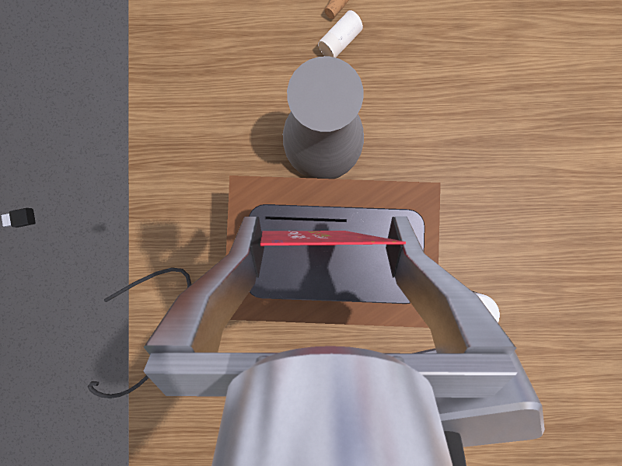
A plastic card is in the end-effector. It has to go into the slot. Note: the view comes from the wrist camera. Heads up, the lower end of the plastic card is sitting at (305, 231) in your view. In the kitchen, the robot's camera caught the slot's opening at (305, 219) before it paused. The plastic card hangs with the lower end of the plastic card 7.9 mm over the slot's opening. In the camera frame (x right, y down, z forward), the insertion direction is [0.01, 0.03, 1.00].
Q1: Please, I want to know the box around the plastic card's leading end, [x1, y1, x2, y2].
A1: [264, 230, 343, 232]
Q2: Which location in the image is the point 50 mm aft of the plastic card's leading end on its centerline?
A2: (318, 236)
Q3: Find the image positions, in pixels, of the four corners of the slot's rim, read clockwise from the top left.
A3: (266, 216), (345, 219), (345, 221), (266, 218)
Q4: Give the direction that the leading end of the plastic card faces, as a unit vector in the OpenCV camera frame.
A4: [-0.17, -0.04, 0.98]
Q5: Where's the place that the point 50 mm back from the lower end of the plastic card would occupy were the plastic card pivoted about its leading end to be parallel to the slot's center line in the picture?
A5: (300, 229)
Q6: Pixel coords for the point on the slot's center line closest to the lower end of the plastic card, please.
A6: (305, 218)
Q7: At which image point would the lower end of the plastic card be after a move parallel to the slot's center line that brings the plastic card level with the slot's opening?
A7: (305, 231)
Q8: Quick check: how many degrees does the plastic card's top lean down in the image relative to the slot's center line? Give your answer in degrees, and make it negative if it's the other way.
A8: 4
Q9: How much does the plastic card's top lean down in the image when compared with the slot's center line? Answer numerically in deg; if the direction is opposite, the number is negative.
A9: 4
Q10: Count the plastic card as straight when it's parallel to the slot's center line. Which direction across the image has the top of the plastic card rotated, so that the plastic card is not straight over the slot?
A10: Right
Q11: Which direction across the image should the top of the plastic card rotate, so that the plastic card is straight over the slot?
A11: Left
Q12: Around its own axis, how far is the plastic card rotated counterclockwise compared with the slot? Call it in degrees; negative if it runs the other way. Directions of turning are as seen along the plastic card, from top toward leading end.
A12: 2
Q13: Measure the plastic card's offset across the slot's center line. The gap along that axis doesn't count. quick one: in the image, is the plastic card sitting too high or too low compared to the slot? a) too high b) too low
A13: b
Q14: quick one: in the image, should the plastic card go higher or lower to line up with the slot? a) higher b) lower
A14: a
